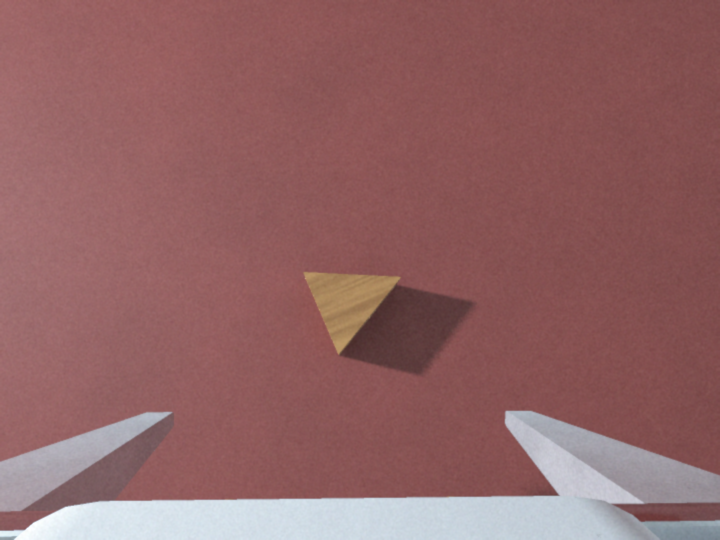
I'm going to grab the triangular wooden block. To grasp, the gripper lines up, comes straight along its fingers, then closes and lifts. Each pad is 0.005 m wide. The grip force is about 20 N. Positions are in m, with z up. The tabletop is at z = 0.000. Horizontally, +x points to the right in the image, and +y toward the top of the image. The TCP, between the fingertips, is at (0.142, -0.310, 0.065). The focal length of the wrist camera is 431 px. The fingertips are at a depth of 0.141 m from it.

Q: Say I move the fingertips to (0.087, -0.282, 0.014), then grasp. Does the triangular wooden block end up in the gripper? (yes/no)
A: no

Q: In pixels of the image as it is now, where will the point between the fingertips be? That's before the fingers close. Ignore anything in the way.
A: (220, 342)

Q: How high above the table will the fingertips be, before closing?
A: 0.014 m
